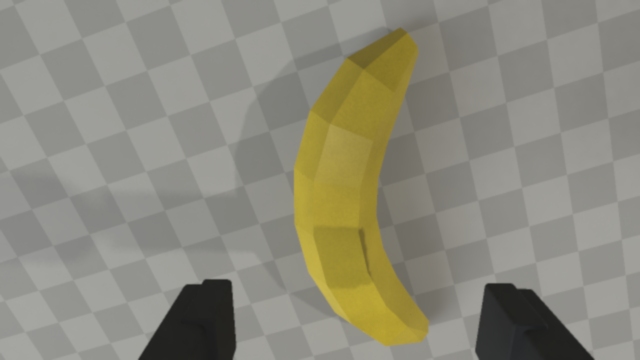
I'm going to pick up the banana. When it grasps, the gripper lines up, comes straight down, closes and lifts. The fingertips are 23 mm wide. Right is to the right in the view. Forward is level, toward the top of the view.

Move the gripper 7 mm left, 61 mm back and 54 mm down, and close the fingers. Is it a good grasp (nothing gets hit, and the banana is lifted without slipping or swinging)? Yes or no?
No

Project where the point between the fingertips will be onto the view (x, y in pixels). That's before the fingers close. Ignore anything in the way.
(330, 350)

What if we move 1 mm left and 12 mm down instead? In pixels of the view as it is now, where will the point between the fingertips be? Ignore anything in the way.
(350, 295)

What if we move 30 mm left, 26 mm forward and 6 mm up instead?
(252, 251)

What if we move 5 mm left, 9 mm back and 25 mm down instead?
(336, 295)

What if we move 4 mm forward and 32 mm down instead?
(350, 255)
